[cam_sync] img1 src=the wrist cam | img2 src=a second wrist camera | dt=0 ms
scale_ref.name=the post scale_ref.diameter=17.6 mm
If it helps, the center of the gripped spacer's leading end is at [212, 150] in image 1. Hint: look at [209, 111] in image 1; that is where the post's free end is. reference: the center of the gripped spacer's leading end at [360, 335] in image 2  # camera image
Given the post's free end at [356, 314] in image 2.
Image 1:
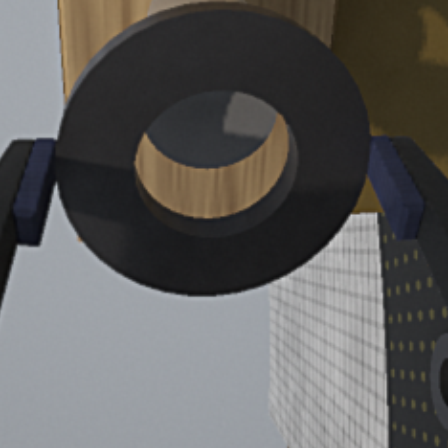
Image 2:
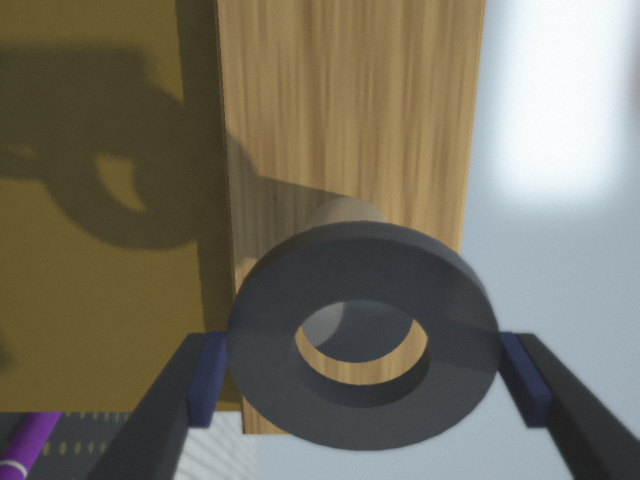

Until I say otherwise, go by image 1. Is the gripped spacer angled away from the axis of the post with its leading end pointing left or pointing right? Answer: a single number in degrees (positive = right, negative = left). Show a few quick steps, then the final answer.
Leading end at [212, 150]
10 mm back along its center line: [224, 190]
If it were straight, that would be at [217, 201]
The difference has a component of 7.8 px right
At about 9.55 px/mm, that's 7.8 / 9.55 = 0.8 mm
Its rear end leans asin(0.8 / 10) = 5° that way, so its leading end points left
Final answer: -5

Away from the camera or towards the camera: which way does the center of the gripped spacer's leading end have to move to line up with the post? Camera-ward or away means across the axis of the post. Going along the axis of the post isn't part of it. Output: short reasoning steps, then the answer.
Image 1: leading end at [212, 150], post at [209, 111]
Image 2: leading end at [360, 335], post at [356, 314]
Let g be the gap along the axis, d the offset away from image 1's camera, and s the offset to the right in image 1
s ≈ -0.2 mm
In image 1 it looks 4.7 mm out along the axis: 0.49 g + 0.87 d = 4.7
In image 2 it looks 2.9 mm out along the axis: 0.5 g - 0.87 d = 2.9
Solving: g = 7.7 mm, d = 1.1 mm
Final answer: Towards

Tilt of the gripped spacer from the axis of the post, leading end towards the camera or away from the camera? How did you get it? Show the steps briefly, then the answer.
If it were straight, the gripped spacer would be seen about 32° from end-on
It's seen about 26° from end-on
Its rear end leans 32 - 26 = 6° towards the camera, so its leading end points away from the camera
Final answer: Away
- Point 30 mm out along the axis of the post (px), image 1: [227, 272]
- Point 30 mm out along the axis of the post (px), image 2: [374, 460]
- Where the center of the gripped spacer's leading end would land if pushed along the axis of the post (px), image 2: [357, 308]
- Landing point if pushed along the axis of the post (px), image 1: [208, 119]

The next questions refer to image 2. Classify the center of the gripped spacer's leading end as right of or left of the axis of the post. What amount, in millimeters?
Right, 0.2 mm
